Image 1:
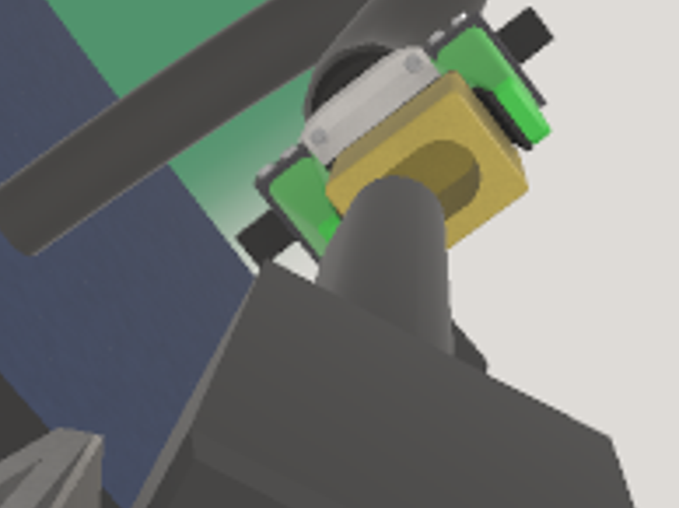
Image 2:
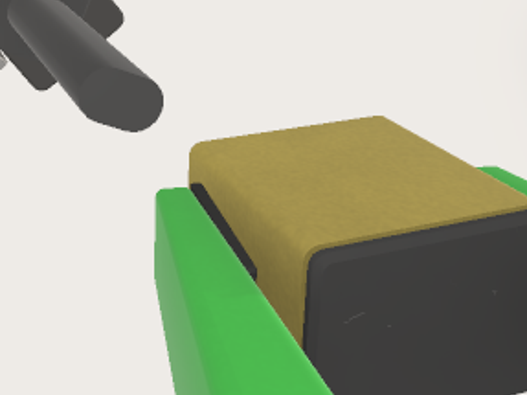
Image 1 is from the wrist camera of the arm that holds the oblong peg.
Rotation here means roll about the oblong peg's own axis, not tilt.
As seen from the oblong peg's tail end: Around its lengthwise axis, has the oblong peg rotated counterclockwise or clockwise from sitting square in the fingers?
clockwise
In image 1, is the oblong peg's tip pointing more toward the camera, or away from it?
away
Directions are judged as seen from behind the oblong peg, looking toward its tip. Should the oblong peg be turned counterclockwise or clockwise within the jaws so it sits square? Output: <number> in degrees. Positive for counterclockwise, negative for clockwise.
21
